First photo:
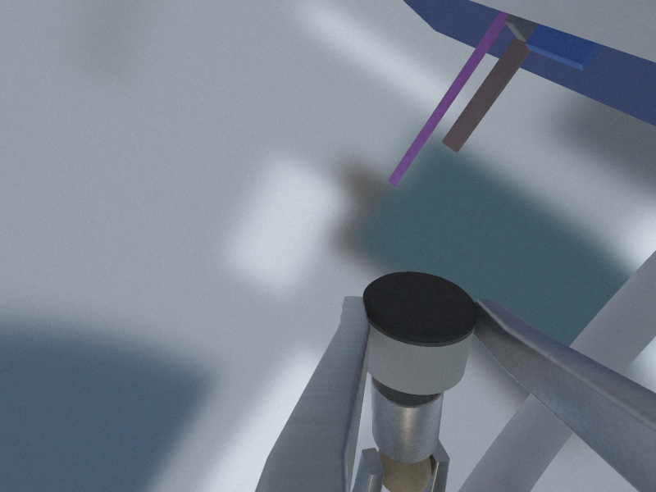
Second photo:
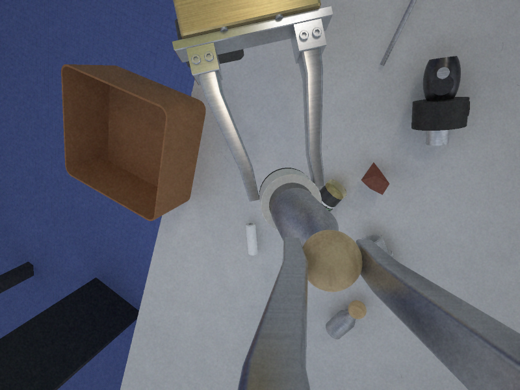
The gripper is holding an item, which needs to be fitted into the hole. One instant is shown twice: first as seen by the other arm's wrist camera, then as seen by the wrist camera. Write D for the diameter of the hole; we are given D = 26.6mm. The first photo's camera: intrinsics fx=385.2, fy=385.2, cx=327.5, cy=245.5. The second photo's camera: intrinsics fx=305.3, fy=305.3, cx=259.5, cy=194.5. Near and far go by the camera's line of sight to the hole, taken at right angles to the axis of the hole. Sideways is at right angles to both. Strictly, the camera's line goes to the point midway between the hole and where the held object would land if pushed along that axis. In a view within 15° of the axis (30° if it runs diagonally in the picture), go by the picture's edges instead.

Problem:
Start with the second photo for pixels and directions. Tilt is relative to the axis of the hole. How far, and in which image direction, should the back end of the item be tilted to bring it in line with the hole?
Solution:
4° to the left
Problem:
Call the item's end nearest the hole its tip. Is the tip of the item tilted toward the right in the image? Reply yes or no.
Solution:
no
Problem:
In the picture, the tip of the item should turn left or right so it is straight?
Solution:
right
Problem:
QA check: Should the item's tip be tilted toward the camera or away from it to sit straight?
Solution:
The tip should be tilted 5° away from the camera.
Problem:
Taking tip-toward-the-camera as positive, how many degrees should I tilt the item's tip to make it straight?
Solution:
-5 degrees
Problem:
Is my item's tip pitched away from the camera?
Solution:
No.
